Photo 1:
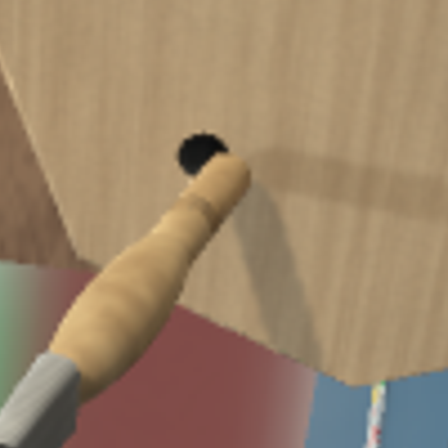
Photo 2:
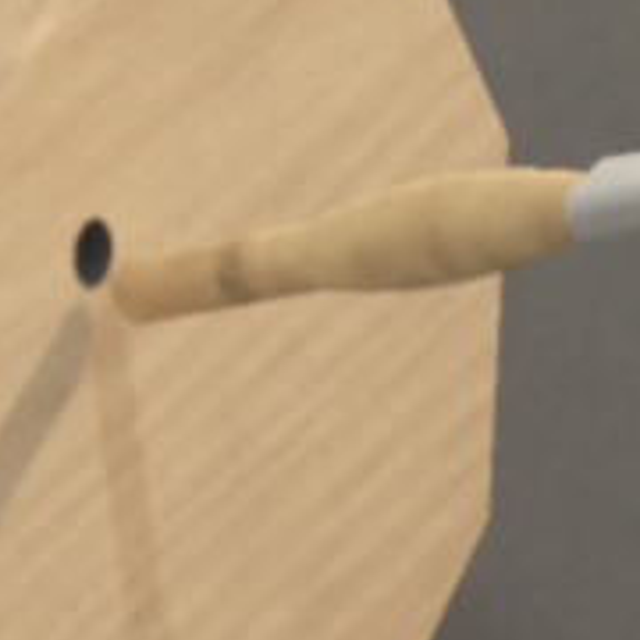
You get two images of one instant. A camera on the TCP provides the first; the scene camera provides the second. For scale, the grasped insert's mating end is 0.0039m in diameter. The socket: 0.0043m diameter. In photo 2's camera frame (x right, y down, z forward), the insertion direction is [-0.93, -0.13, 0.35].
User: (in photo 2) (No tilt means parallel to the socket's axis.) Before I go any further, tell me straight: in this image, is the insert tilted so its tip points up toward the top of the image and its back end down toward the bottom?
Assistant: No

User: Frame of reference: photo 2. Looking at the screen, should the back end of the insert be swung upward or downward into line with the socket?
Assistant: downward

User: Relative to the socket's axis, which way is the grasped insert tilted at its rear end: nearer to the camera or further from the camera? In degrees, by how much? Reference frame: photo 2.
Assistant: nearer, 8 degrees

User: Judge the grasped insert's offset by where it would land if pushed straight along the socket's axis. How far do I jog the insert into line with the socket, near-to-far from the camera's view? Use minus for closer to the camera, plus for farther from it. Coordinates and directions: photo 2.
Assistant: -1.1 mm

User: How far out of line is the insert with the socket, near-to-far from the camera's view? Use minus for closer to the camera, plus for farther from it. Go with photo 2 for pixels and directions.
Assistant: +1.1 mm
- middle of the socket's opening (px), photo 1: [203, 156]
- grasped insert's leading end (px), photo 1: [230, 173]
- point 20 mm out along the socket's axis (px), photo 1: [184, 290]
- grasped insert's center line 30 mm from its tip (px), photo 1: [78, 367]
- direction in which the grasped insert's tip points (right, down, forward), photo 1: [0.42, -0.49, 0.76]
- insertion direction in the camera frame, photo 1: [0.14, -0.56, 0.82]
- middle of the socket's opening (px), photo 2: [93, 253]
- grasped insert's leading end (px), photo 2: [129, 293]
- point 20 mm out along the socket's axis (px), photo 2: [390, 290]
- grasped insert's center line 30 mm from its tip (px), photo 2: [546, 211]
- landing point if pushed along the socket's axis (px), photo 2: [99, 289]
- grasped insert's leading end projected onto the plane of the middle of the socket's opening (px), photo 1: [231, 160]

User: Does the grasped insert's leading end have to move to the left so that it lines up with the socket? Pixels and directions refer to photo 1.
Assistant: yes
